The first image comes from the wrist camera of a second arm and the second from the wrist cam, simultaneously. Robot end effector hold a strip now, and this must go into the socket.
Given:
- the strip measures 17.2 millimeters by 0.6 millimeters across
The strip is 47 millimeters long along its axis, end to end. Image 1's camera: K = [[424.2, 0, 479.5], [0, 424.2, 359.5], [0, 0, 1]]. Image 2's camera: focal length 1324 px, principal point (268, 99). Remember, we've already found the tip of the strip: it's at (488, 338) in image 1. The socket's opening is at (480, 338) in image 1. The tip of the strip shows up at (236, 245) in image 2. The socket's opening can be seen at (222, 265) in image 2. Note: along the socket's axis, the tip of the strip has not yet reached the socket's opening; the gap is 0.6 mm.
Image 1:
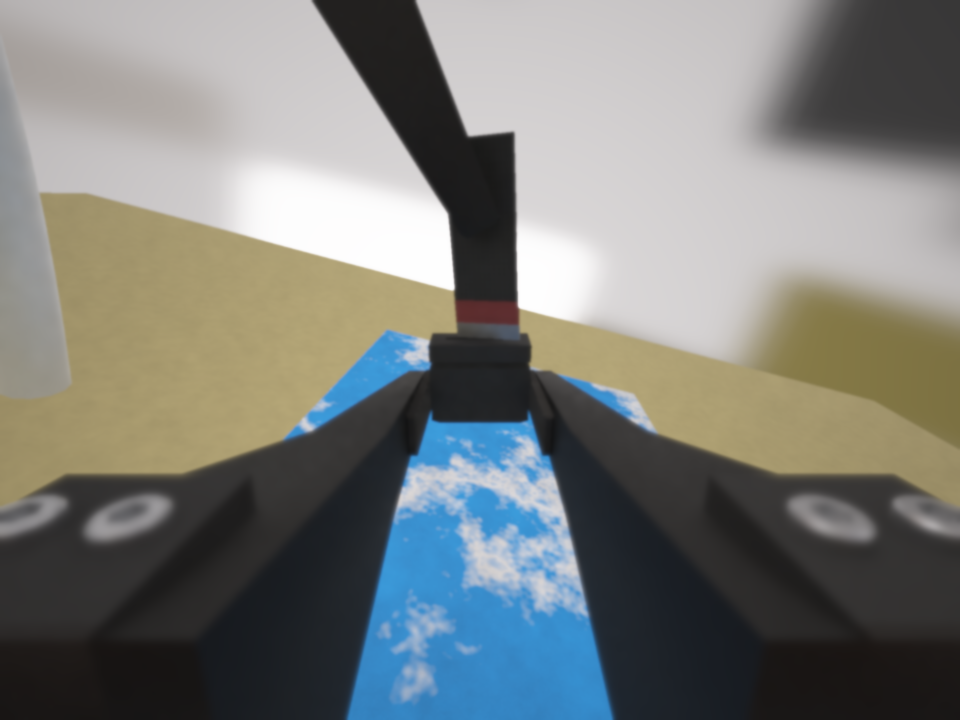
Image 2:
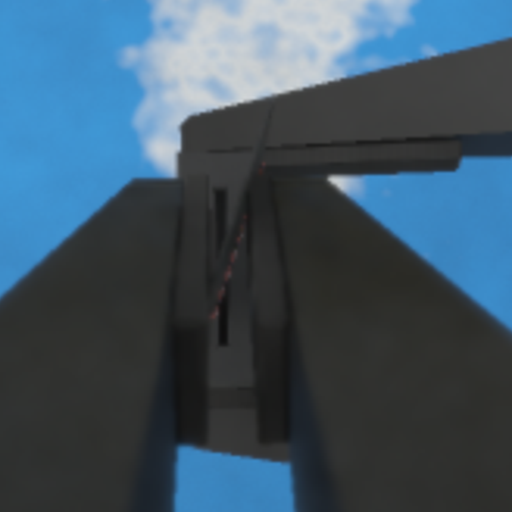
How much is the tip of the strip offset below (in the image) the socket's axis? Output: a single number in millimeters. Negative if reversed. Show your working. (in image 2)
Tip at (236, 245), socket at (222, 265)
Gap along the axis ≈ 0.6 mm
Pushed straight in, it lands at (236, 246)
Its miss has a component of 19.0 px up in the image
Scale that way ≈ 8.77 px/mm
Offset = 19.0 / 8.77 = 2.2 mm
Answer: -2.2
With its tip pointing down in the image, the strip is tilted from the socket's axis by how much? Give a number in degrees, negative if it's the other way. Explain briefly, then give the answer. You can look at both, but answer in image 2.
Tip at (236, 245)
30 mm back along its center line: (238, 218)
If it were straight, that would be at (236, 199)
The difference has a component of 19.2 px down in the image
At about 10.81 px/mm, that's 19.2 / 10.81 = 1.8 mm
Its rear end leans asin(1.8 / 30) = 3° that way, so its tip points up in the image
Answer: -3
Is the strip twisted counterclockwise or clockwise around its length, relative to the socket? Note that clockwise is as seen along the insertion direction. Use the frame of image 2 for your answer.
Clockwise
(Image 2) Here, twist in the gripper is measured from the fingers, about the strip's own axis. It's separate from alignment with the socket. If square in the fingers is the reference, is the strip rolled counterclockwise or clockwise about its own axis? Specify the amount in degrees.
19 degrees clockwise
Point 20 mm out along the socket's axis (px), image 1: (480, 262)
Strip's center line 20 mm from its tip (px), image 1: (483, 261)
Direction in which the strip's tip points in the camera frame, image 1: [0.06, 0.92, 0.38]
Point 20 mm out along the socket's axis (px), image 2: (220, 239)
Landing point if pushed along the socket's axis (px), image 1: (488, 340)
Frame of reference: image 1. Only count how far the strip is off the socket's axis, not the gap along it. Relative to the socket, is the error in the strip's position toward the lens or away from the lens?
Toward the lens
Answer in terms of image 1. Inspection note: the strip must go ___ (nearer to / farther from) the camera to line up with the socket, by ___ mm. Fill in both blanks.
Farther from, 1.6 mm
